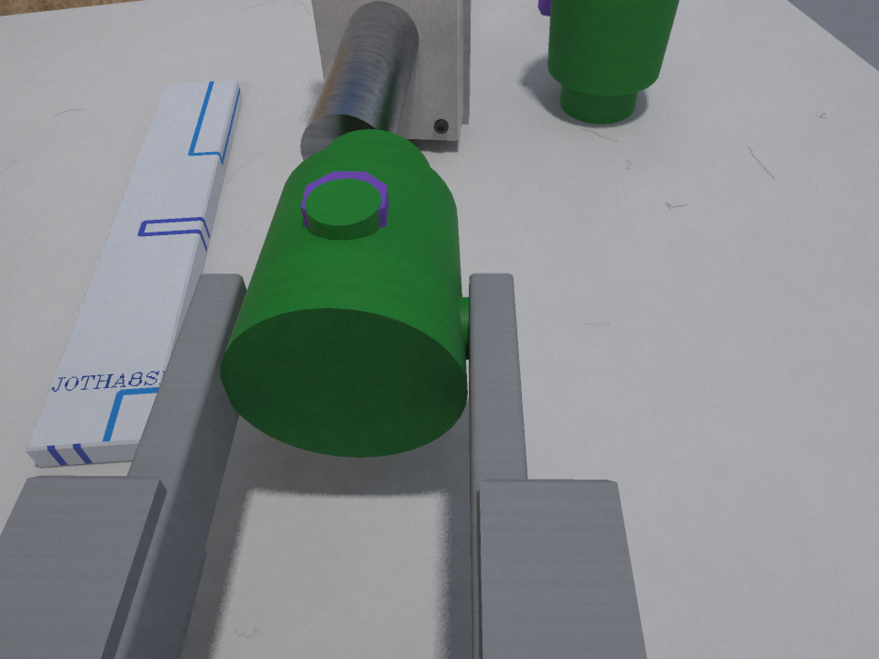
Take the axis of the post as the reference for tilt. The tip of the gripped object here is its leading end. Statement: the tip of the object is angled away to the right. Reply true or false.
false
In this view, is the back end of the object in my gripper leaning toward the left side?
No
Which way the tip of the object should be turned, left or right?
It should be turned to the right.
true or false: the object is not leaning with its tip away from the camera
false
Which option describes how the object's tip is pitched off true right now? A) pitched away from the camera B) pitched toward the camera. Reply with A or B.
A
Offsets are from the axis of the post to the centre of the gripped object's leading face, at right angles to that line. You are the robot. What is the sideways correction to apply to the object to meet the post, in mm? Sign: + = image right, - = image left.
-7.8 mm
